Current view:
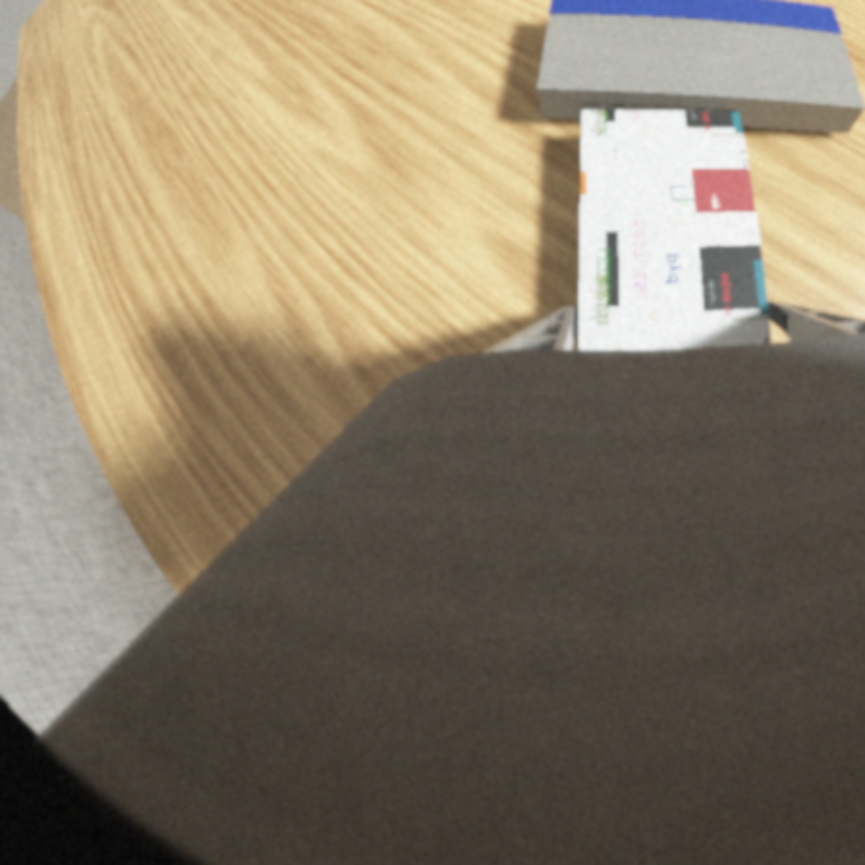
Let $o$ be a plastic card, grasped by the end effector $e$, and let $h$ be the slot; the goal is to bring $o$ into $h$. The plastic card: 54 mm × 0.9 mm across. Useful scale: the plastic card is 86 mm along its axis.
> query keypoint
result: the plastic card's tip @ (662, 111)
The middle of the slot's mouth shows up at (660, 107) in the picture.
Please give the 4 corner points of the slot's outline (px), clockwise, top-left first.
(585, 102), (733, 109), (733, 112), (585, 105)
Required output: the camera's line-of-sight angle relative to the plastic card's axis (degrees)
54.4
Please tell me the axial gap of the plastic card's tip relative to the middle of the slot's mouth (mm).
4.2
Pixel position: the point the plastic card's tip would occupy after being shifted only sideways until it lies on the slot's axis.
(660, 116)
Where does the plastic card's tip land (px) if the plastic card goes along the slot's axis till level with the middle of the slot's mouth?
(661, 101)
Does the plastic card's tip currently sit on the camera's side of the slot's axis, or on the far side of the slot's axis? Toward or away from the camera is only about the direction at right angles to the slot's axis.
Camera's side
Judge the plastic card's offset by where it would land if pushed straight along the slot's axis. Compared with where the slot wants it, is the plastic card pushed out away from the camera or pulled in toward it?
Pulled in
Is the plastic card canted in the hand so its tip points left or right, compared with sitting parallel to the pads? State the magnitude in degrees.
0.0°
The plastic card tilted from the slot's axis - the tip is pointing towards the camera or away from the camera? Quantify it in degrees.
1.3° towards
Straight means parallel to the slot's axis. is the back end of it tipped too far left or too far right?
right
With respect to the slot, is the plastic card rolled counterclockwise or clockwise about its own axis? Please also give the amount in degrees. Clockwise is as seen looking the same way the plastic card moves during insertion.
1.2° clockwise
